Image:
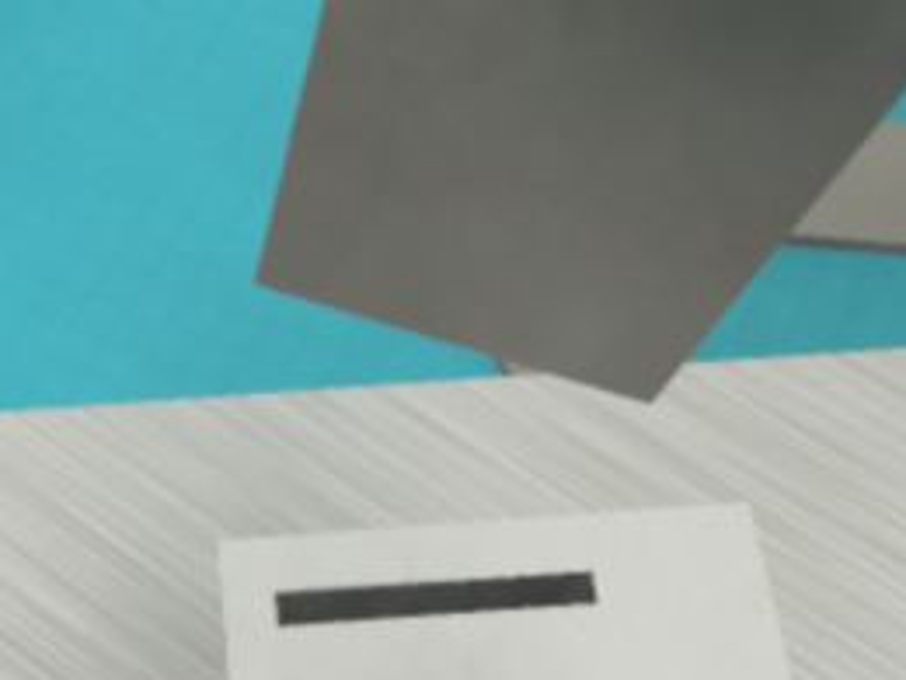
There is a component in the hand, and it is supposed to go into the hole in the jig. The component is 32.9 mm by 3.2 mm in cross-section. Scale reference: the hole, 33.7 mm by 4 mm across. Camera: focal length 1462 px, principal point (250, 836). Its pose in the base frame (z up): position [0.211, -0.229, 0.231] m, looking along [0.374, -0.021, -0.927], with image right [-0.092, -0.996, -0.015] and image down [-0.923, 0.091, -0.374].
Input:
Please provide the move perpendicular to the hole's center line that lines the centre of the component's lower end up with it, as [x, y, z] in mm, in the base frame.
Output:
[0.2, -2.6, 0.0]
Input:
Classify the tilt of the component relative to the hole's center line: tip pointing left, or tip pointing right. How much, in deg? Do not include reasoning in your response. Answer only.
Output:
Left, 11°
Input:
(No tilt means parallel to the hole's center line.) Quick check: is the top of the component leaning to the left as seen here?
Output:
No.
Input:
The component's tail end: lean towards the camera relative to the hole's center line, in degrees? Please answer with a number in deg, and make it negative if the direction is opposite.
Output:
+7
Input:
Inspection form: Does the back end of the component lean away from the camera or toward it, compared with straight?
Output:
The back end leans 7° toward the camera.
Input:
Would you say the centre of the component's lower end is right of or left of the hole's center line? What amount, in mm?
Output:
Left, 2.4 mm
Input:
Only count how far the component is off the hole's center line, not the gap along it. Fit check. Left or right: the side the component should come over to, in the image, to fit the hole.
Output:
Right
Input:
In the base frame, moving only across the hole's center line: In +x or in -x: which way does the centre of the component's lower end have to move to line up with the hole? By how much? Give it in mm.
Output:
+x, 0.2 mm
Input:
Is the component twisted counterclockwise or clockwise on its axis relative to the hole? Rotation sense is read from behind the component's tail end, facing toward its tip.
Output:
Clockwise
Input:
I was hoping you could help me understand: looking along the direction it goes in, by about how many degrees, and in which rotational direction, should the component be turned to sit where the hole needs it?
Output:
17° counterclockwise
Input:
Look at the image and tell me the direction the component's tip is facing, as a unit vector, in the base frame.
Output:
[0.18, 0.14, -0.97]
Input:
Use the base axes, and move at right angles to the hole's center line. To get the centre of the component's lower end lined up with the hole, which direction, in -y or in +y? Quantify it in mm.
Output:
-y, 2.6 mm
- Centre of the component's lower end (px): (457, 329)
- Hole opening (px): (436, 597)
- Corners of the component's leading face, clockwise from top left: (262, 251), (656, 371), (649, 406), (252, 286)
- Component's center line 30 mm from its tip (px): (598, 50)
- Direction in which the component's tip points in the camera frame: [-0.14, 0.22, 0.97]
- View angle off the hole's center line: 32°
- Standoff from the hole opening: 40.9 mm
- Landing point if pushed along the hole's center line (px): (412, 601)
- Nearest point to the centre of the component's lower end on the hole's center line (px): (489, 324)
